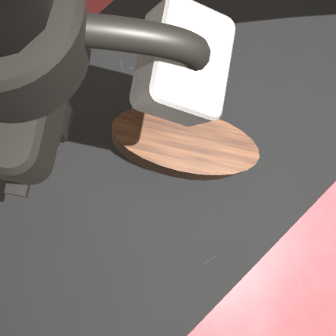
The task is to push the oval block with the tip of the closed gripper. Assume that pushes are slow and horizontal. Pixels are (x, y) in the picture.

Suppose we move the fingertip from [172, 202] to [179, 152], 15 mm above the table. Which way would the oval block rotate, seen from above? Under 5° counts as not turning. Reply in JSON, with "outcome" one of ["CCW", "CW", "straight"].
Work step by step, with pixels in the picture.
In the picture, it goes mostly up.
The center of mass is at [181, 145].
The push's line passes through the center of mass.
Pushing up, through the center of mass, slides it with almost no turn.
Answer: {"outcome": "straight"}
